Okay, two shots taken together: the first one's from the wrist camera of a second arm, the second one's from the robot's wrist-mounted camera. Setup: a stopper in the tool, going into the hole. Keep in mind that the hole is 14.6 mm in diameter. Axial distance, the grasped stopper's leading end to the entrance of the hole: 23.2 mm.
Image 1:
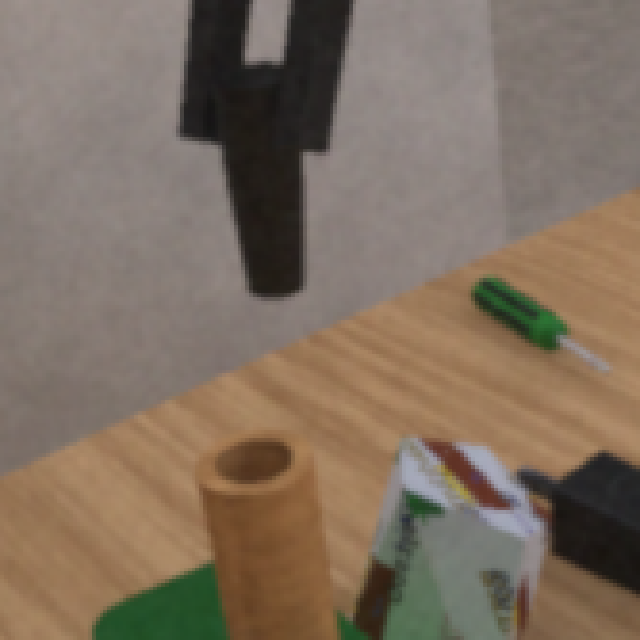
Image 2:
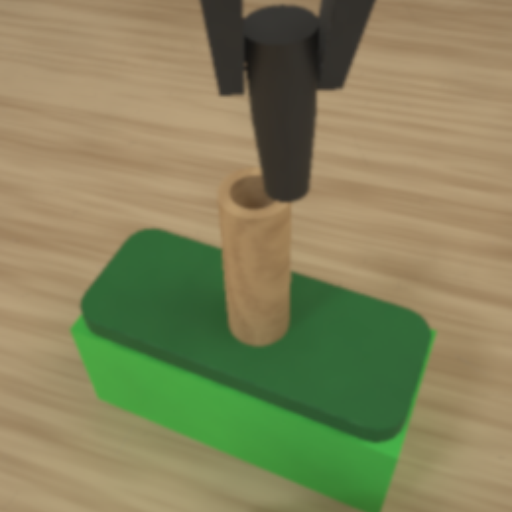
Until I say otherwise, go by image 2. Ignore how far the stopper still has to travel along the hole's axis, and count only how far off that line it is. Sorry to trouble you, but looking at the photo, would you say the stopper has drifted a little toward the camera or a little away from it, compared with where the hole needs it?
toward

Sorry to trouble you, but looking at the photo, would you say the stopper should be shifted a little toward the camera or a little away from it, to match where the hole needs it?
away

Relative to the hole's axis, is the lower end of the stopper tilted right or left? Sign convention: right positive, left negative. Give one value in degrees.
3

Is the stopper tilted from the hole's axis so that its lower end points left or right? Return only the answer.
right

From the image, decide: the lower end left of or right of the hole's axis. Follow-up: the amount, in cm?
right, 0.85 cm

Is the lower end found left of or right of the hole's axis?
right
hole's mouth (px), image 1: [254, 460]
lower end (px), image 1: [276, 286]
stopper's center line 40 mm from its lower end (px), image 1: [254, 85]
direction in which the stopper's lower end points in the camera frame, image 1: [0.11, 0.83, 0.54]
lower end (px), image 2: [287, 187]
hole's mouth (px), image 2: [254, 191]
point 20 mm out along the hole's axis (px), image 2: [252, 136]
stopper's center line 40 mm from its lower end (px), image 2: [280, 33]
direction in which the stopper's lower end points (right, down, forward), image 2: [0.08, 0.68, 0.73]
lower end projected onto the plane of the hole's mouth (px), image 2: [285, 251]
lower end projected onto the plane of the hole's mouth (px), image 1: [292, 391]

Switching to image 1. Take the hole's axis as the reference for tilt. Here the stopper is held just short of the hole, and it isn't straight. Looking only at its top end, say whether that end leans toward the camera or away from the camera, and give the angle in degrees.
Toward the camera, 2°

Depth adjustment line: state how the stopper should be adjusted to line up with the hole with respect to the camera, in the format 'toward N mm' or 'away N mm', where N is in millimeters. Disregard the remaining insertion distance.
toward 23.0 mm

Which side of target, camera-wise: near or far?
Far.
